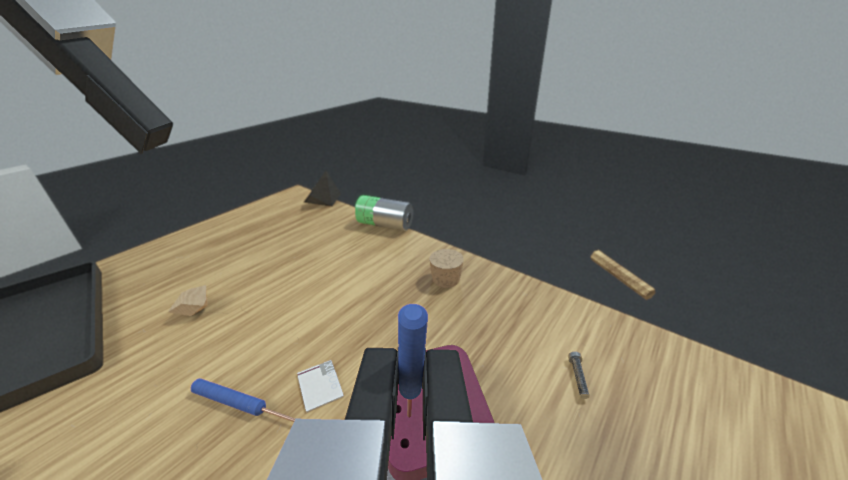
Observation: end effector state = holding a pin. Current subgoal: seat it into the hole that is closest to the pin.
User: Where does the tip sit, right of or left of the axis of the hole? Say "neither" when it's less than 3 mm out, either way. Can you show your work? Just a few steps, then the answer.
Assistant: Tip at [409, 417], hole at [404, 443]
Gap along the axis ≈ 23.5 mm
Pushed straight in, it lands at [408, 434]
Its miss has a component of 3.5 px right
Scale that way ≈ 1.92 px/mm
Offset = 3.5 / 1.92 = 1.8 mm
So: neither
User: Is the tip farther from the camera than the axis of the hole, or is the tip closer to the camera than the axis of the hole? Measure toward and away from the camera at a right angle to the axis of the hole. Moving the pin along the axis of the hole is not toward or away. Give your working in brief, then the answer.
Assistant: Tip at [409, 417], hole at [404, 443]
Gap along the axis ≈ 23.5 mm
Pushed straight in, it lands at [408, 434]
Its miss has a component of 9.3 px farther from the camera
Scale that way ≈ 2.11 px/mm
Offset = 9.3 / 2.11 = 4.4 mm
So: farther
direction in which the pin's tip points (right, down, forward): [-0.04, 0.72, 0.69]
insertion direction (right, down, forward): [-0.04, 0.72, 0.69]
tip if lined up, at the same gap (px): [405, 427]
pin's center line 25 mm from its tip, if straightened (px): [410, 395]
